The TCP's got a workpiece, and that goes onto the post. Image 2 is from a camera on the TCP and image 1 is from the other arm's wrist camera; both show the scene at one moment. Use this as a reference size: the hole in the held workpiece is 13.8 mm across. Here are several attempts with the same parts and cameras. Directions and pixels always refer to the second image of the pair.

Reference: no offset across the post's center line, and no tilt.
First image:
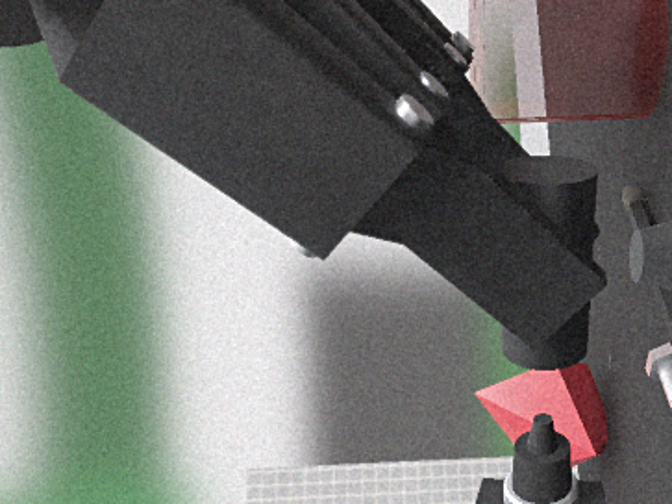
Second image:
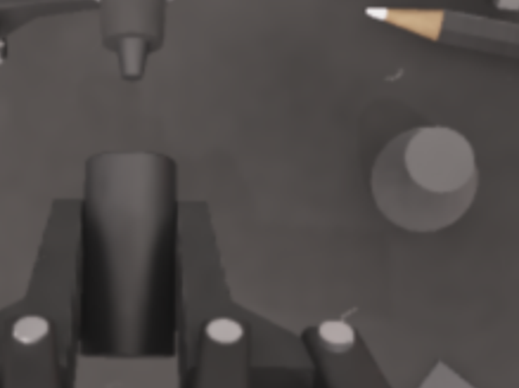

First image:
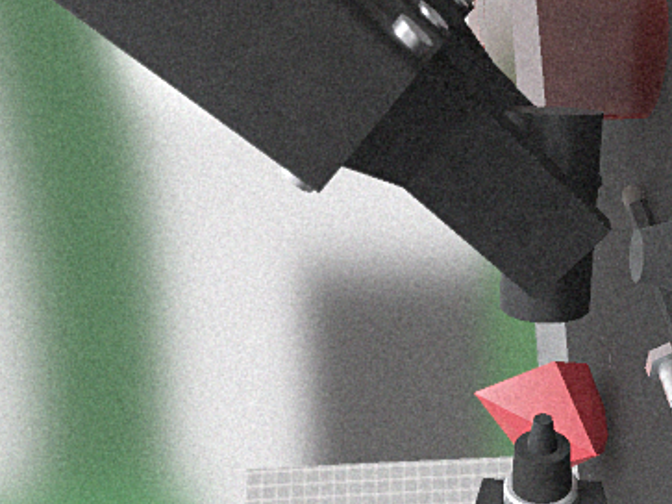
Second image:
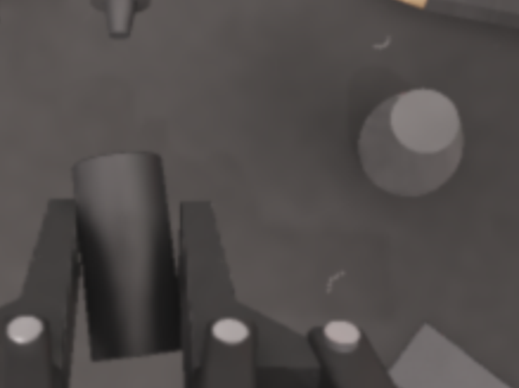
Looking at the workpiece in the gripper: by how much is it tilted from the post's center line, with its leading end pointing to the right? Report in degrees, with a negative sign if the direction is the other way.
-8
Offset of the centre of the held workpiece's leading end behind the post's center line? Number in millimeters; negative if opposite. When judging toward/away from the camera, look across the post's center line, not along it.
-0.1
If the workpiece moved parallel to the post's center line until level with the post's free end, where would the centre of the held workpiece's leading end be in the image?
(119, 35)

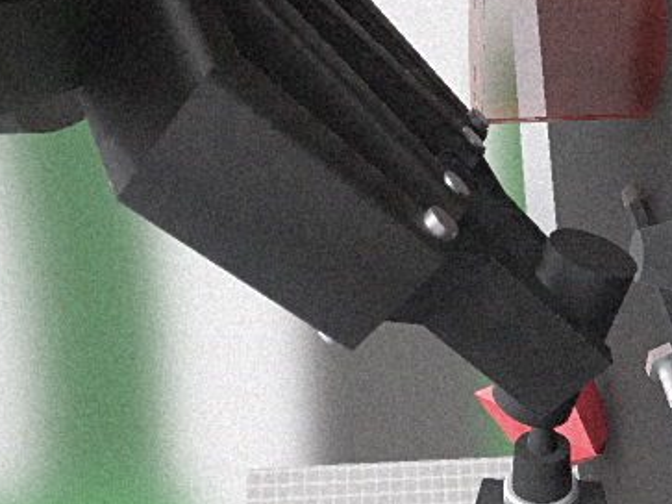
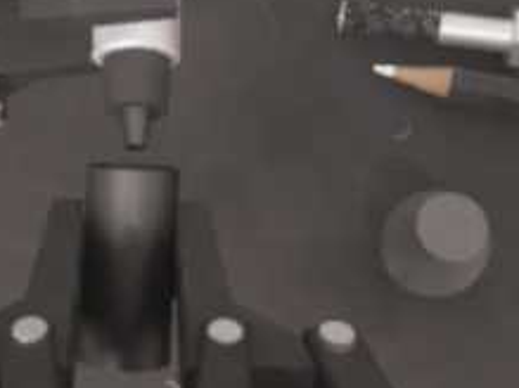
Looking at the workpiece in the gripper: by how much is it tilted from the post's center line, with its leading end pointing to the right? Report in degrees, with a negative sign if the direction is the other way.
2
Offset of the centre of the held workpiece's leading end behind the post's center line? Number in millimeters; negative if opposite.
-2.4
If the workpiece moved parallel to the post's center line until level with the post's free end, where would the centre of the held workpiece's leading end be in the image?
(134, 143)

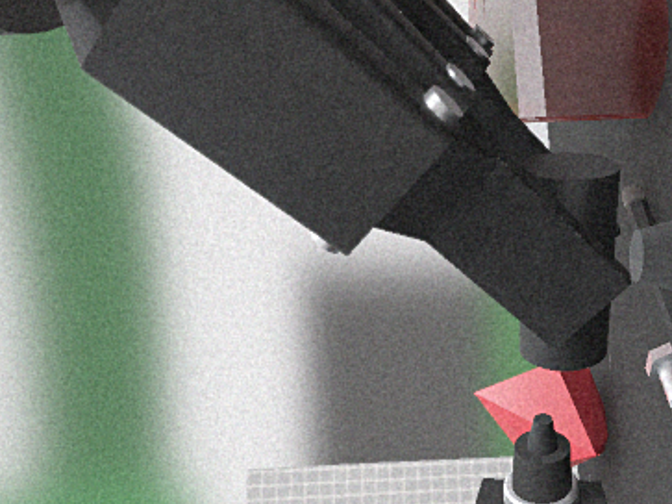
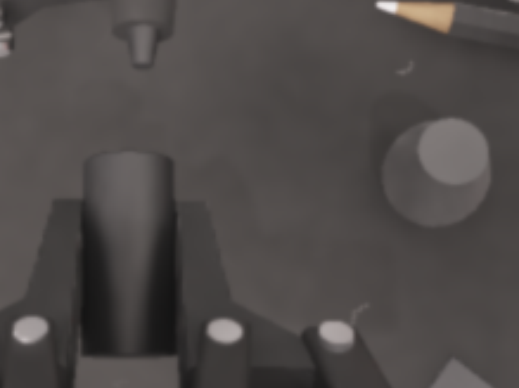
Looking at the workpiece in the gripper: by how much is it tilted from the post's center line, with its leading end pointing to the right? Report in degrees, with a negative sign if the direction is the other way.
-1
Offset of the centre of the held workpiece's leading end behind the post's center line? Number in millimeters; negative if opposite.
3.4
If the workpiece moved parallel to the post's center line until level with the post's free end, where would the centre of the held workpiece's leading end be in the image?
(130, 72)

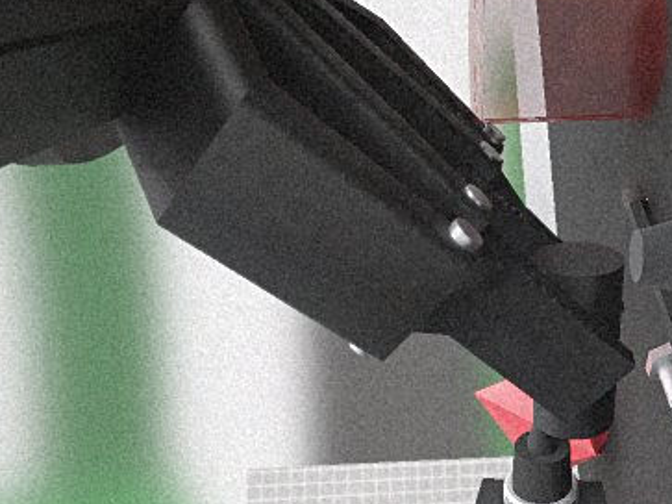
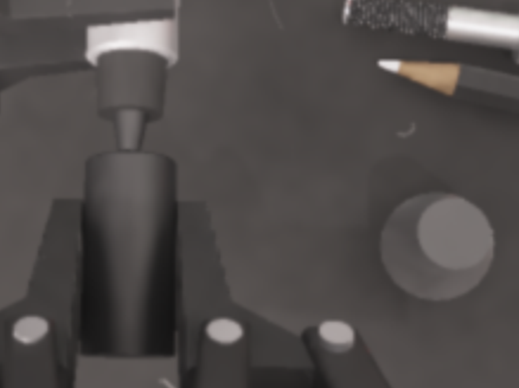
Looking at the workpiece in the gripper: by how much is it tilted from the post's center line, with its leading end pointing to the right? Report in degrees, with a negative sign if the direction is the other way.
-1
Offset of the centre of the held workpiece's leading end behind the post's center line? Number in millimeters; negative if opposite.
6.0
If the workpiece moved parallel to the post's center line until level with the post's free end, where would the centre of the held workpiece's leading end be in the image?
(130, 160)

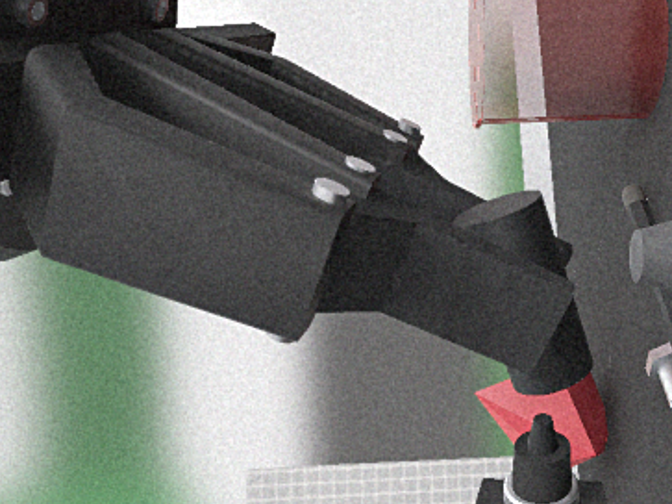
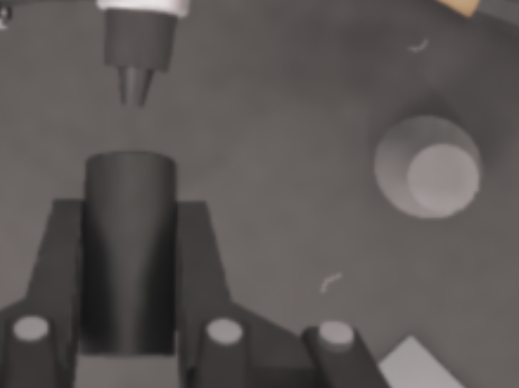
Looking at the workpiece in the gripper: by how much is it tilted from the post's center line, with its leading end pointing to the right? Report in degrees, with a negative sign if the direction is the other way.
-5
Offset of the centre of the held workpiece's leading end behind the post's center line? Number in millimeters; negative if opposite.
1.8
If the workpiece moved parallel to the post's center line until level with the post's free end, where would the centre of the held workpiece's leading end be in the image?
(136, 106)
